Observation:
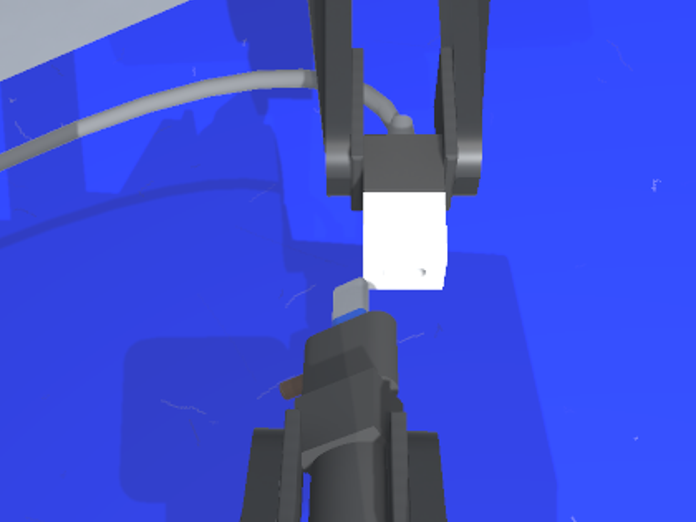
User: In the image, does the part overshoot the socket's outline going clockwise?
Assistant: No.

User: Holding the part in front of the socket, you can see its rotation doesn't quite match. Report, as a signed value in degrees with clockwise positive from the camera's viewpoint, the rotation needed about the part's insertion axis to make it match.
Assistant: +30 degrees

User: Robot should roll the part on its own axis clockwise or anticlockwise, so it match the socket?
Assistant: clockwise

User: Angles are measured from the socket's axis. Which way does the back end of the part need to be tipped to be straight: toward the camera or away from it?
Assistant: The back end needs to be tipped away from the camera.

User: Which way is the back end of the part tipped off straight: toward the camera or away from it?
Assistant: The back end is tipped toward the camera.

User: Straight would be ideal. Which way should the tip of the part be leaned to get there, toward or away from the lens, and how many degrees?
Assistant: Toward the lens, 18°

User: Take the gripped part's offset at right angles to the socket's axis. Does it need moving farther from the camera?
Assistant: No.

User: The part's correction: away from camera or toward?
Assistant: Toward the camera.

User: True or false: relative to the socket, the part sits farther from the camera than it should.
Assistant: True

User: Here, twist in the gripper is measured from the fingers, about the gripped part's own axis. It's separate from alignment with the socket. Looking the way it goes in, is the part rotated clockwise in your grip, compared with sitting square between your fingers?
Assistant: No

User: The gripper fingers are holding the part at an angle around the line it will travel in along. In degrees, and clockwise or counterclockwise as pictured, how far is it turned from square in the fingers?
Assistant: 31 degrees, counterclockwise

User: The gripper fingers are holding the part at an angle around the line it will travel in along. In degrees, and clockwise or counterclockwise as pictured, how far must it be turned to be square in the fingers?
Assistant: 31 degrees, clockwise

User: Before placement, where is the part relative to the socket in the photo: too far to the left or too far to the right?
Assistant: It's too far to the left.

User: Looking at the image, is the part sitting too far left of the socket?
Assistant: Yes
